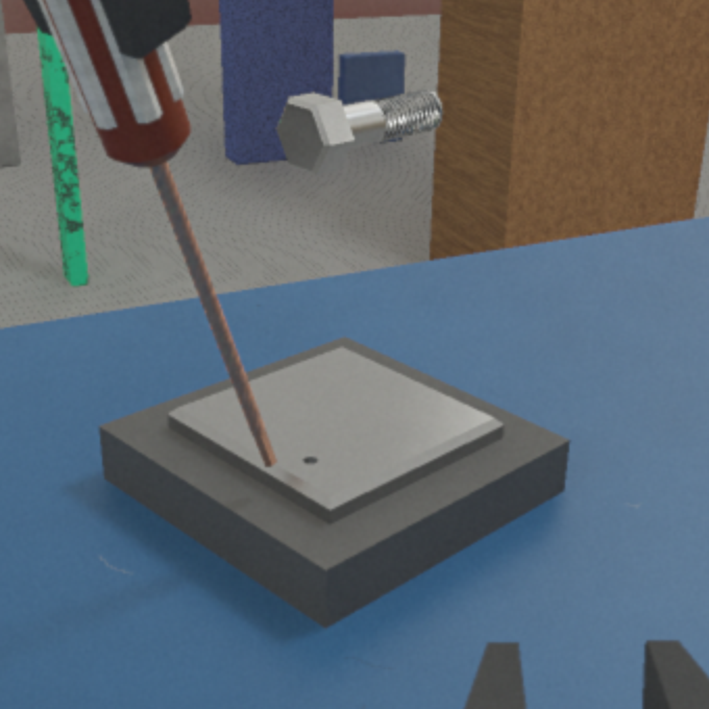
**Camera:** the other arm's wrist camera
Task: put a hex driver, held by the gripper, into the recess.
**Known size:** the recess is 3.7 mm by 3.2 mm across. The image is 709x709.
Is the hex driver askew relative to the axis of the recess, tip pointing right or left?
Right

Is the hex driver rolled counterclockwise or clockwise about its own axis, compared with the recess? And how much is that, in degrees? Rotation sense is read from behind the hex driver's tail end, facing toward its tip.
Unclear from this view: somewhere between 38° clockwise and 27° counterclockwise. I'd look again from closer, or from another side.

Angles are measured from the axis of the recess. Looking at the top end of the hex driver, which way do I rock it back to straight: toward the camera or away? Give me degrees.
Away from the camera, 16°

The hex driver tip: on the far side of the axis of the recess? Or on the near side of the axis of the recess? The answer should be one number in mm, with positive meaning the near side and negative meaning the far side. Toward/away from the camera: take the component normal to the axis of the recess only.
+5.4

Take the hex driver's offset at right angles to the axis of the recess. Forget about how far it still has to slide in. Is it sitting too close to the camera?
Yes
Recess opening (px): [310, 460]
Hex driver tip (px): [270, 462]
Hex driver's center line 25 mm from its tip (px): [239, 381]
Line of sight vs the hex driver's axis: 46°
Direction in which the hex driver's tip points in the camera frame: [0.14, 0.69, 0.71]
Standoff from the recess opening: 2.8 mm
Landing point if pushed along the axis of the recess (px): [270, 473]
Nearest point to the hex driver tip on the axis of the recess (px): [310, 449]
